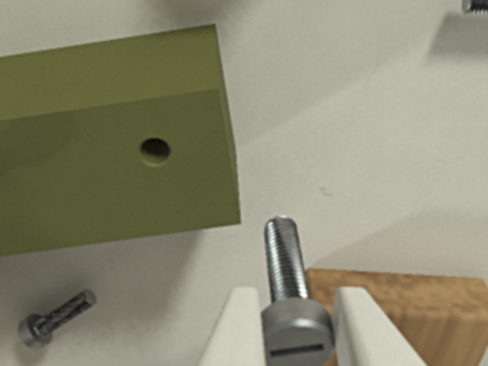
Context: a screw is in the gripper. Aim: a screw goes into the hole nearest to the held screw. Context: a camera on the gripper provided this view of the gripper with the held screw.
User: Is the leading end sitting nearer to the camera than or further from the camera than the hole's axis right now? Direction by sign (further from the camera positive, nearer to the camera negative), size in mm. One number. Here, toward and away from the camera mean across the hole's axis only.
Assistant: -9.1
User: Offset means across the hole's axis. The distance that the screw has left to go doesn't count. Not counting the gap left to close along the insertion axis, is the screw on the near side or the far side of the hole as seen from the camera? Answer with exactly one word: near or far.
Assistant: near
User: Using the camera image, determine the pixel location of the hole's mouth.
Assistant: (155, 152)
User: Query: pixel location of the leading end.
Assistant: (280, 228)
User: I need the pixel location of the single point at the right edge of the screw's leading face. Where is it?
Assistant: (297, 228)
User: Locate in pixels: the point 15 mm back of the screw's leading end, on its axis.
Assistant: (292, 320)
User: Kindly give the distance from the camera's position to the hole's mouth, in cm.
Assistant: 11.7 cm
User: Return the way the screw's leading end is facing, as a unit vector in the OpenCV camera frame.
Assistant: [-0.03, -0.66, 0.75]
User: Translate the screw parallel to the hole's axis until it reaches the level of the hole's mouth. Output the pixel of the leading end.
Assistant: (262, 97)
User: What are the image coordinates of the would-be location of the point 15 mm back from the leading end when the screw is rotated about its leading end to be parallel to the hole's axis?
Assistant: (292, 320)
